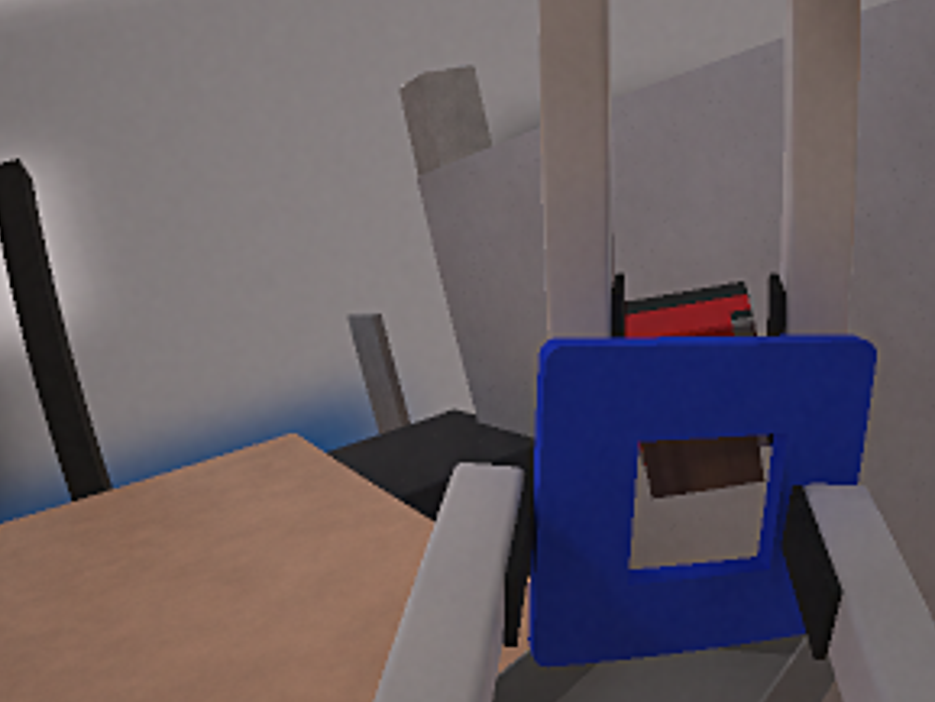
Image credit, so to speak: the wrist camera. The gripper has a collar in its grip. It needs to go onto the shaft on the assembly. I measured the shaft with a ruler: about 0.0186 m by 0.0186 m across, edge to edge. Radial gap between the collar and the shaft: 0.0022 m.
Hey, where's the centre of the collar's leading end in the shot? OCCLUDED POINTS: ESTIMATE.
x=697, y=497
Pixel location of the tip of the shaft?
x=699, y=440
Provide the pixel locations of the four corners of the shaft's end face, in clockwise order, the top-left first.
x=630, y=396, x=748, y=376, x=764, y=481, x=652, y=499
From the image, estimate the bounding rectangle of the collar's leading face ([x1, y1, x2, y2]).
[527, 333, 863, 652]
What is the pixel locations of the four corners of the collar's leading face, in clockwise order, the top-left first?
x=539, y=337, x=863, y=333, x=818, y=616, x=527, y=652
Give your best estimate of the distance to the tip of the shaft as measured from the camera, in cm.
14.1 cm
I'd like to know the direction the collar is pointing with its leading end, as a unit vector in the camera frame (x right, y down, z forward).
[-0.28, -0.18, 0.94]
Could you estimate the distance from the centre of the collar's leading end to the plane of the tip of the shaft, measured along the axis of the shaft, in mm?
10 mm
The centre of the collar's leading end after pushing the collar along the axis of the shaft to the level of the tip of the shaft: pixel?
x=696, y=467
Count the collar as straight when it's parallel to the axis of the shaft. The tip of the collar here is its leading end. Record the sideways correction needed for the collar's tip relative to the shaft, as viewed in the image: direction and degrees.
Right, 20°
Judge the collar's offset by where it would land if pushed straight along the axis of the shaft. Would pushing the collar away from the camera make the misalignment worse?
Yes
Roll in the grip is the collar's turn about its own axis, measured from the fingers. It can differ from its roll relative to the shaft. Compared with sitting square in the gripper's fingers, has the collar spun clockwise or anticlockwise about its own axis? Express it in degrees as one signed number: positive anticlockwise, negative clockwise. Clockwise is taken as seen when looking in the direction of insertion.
0
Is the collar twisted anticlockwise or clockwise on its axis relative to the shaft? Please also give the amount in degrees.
Clockwise, 15 deg
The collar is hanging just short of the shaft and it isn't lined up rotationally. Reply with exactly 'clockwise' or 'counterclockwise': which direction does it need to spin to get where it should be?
counterclockwise
